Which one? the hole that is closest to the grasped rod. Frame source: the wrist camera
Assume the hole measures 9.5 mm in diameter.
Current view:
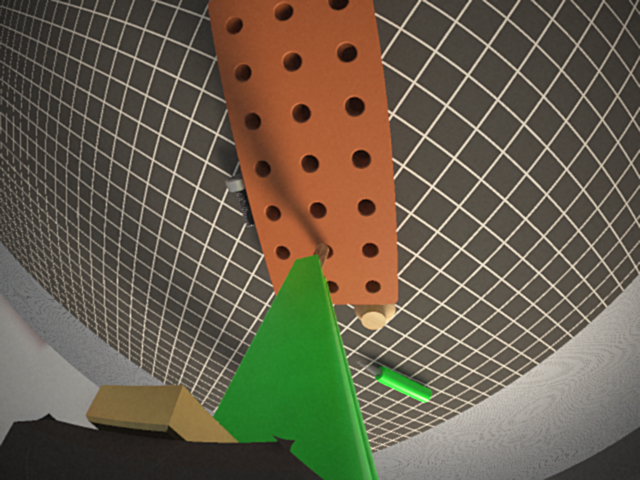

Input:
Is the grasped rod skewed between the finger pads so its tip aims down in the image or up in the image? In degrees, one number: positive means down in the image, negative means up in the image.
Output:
0

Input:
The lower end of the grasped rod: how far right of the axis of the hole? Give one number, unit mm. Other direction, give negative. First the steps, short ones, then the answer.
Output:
Tip at (322, 248), hole at (324, 251)
Gap along the axis ≈ 1.2 mm
Pushed straight in, it lands at (322, 247)
Its miss has a component of 2.9 px left
Scale that way ≈ 1.71 px/mm
Offset = 2.9 / 1.71 = 1.7 mm
So: -1.7
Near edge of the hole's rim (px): (326, 245)
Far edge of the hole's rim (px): (322, 257)
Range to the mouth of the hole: 17.9 cm
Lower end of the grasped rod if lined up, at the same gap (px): (324, 252)
